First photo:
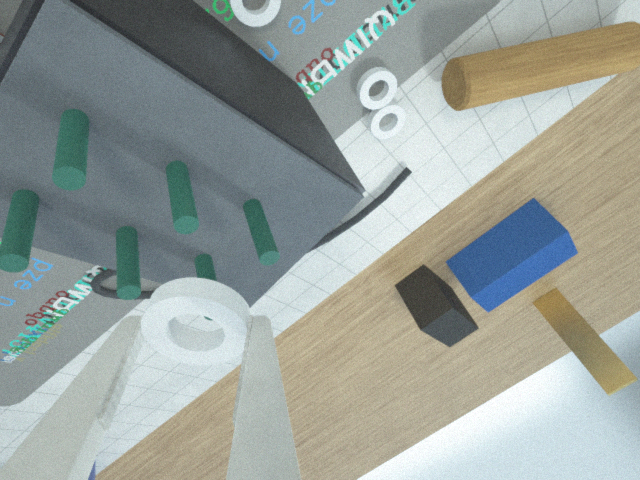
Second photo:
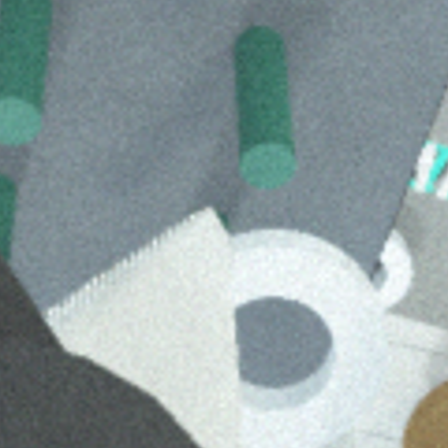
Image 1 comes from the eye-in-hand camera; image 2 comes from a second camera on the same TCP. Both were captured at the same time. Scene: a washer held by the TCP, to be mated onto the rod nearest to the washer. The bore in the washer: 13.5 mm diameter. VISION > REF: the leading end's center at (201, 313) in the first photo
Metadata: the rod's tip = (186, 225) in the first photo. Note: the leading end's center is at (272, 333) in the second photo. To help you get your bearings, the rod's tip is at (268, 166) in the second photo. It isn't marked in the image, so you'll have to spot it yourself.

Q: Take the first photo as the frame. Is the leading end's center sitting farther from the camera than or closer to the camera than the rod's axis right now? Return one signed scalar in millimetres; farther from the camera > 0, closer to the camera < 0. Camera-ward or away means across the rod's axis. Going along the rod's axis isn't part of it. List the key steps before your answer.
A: The first photo: leading end at (201, 313), rod at (186, 225)
The second photo: leading end at (272, 333), rod at (268, 166)
Let g be the gap along the axis, d the offset away from the first photo's camera, and s the offset to the right in the first photo
s ≈ -0.2 mm
In the first photo it looks 21.6 mm out along the axis: 0.67 g + 0.74 d = 21.6
In the second photo it looks -0.9 mm across the axis (right is positive): -0.93 d + 0.37 s = -0.9
Solving: g = 31.3 mm, d = 0.9 mm
Answer: 0.9
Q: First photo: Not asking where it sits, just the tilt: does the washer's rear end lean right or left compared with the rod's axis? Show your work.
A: Leading end at (201, 313)
10 mm back along its center line: (191, 347)
If it were straight, that would be at (207, 348)
The difference has a component of 15.1 px left
At about 4.65 px/mm, that's 15.1 / 4.65 = 3.2 mm
Its rear end leans asin(3.2 / 10) = 19° that way, so its leading end points right
Answer: Left
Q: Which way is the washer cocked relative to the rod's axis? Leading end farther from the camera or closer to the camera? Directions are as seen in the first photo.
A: Farther
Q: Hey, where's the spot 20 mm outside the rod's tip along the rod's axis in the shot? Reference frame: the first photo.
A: (195, 276)
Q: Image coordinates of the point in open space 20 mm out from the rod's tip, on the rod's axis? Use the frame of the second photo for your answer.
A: (276, 268)
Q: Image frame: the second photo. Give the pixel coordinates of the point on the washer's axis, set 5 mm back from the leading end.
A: (273, 350)
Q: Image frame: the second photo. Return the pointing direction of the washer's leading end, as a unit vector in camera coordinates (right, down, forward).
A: [0.04, -0.38, 0.92]
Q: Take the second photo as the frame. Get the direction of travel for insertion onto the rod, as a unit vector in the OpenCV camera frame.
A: [-0.01, -0.67, 0.74]
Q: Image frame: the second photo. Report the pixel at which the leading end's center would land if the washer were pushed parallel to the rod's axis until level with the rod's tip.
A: (260, 167)
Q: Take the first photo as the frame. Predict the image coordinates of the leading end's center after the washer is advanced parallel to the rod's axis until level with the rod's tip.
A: (186, 227)
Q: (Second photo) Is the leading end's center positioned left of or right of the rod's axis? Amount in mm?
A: Left, 0.9 mm
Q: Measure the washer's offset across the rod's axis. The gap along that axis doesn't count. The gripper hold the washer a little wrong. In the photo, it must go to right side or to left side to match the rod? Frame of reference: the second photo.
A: Right side
